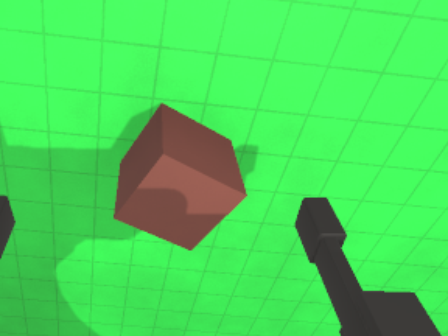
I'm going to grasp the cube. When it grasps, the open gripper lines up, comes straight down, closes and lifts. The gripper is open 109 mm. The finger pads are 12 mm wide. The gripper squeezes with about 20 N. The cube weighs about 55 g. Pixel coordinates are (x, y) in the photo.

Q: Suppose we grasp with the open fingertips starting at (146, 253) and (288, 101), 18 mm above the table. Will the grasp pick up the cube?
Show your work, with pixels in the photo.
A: Way in: clear.
The fingers overlap it by 21 mm from their tips.
Width at the pads: 39 mm
Once gripped, the pads press on it head-on.
Weight: about 55 g
Center of mass: (176, 176), 18 mm horizontally from the middle of where it's gripped
The pads can hold that.
Answer: Yes.
